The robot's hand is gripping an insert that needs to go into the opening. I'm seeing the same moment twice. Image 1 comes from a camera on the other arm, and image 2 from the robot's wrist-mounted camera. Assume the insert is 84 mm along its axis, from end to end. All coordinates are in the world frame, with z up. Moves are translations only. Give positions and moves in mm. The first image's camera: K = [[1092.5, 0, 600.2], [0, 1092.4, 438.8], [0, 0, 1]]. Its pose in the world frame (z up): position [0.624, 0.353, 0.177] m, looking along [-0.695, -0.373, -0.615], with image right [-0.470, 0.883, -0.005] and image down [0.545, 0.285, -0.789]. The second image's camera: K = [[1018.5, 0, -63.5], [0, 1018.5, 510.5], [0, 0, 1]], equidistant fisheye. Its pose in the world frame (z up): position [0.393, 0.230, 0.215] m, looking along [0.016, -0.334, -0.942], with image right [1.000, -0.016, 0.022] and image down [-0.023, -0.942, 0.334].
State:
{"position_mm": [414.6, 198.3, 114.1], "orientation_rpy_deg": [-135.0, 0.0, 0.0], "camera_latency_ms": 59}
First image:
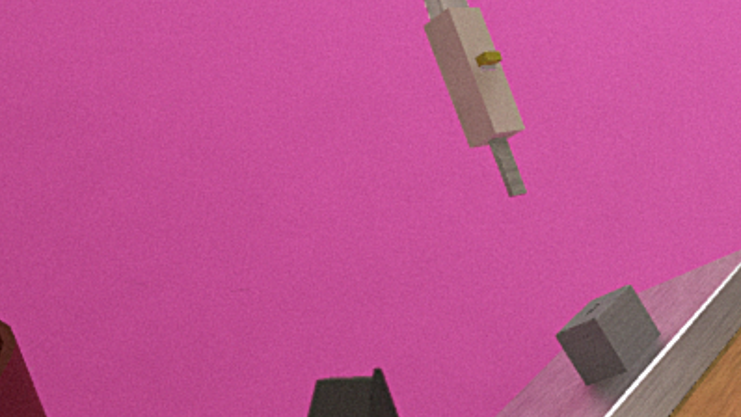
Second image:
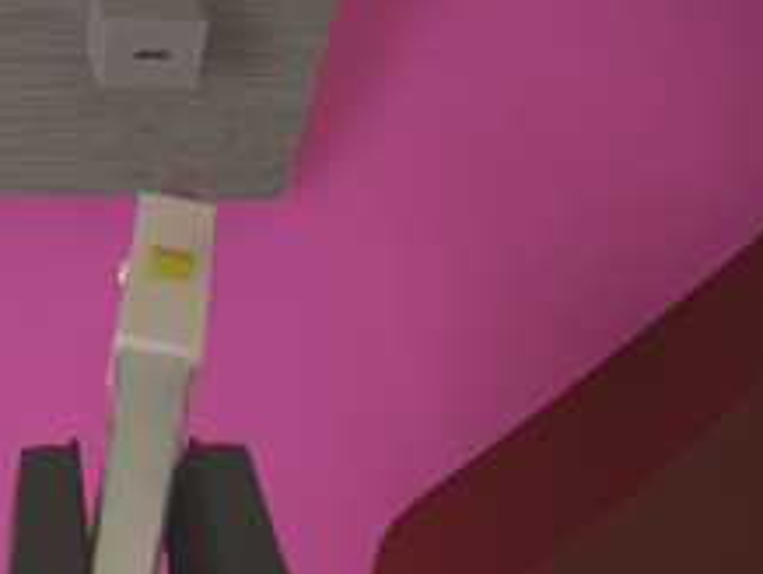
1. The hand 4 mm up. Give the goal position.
[414.6, 198.3, 118.1]
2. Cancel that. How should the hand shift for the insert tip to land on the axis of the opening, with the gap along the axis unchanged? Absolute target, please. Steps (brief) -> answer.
Now at [414.6, 198.3, 114.1]
Move by [1.7, 1.9, 1.3]
x: 414.6 + 1.7 = 416.3
y: 198.3 + 1.9 = 200.2
z: 114.1 + 1.3 = 115.4
So: [416.3, 200.2, 115.4]
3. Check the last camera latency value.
59 ms
